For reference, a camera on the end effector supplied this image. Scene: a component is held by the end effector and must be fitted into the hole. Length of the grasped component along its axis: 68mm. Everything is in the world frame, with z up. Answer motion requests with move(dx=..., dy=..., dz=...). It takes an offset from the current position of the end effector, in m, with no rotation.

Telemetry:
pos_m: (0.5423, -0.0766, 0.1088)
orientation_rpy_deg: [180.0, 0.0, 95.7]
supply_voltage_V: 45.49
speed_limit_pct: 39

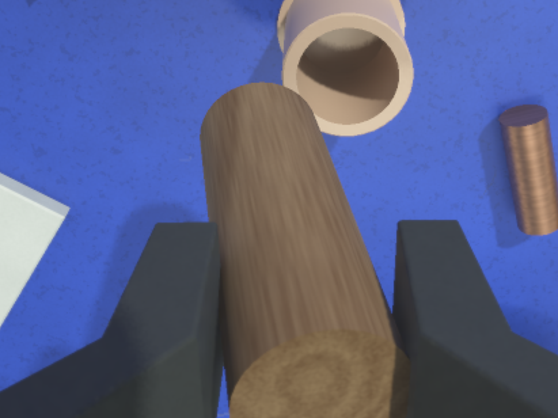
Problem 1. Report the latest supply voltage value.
45.49 V
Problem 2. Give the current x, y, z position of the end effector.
(0.5423, -0.0766, 0.1088)
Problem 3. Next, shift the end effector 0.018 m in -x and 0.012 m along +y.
move(dx=-0.0180, dy=0.0120, dz=0.0000)
